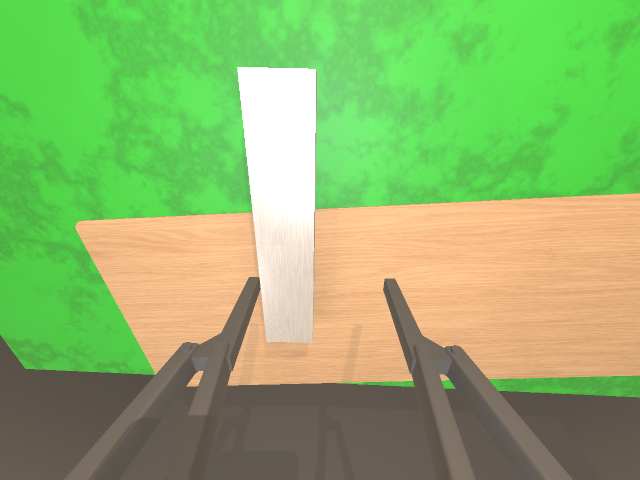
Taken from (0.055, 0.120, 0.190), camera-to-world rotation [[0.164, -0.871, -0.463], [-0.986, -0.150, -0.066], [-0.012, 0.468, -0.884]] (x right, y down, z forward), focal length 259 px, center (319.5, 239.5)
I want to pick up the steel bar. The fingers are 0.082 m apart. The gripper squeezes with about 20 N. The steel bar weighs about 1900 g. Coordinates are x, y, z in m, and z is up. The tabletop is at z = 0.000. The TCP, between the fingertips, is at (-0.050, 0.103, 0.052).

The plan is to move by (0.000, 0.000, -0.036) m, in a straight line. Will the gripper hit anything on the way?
Yes.
